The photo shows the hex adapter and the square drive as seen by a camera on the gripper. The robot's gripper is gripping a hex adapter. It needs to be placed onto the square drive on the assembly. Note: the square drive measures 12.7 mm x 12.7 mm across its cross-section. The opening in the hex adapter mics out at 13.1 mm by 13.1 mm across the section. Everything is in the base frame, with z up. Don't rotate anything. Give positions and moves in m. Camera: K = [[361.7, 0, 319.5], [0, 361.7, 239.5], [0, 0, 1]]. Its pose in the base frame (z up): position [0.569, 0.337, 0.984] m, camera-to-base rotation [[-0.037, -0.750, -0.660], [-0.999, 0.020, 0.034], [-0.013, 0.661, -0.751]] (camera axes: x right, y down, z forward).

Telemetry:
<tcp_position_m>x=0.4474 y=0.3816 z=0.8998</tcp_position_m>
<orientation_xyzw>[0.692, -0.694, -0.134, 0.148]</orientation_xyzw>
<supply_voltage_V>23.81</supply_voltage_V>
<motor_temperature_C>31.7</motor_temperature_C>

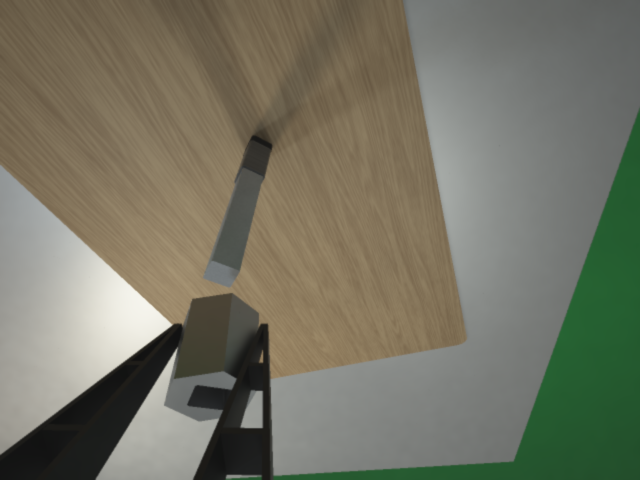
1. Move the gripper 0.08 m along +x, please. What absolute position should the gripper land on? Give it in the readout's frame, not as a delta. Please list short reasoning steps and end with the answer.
Now at x=0.4474 y=0.3816 z=0.8998
Move by x=0.0800 y=0.0000 z=0.0000
x: 0.4474 + 0.0800 = 0.5274
y: 0.3816 + 0.0000 = 0.3816
z: 0.8998 + 0.0000 = 0.8998
=> x=0.5274 y=0.3816 z=0.8998
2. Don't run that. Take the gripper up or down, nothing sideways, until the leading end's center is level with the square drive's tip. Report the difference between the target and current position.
x=0.0000 y=0.0000 z=-0.0158
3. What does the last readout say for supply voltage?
23.81 V
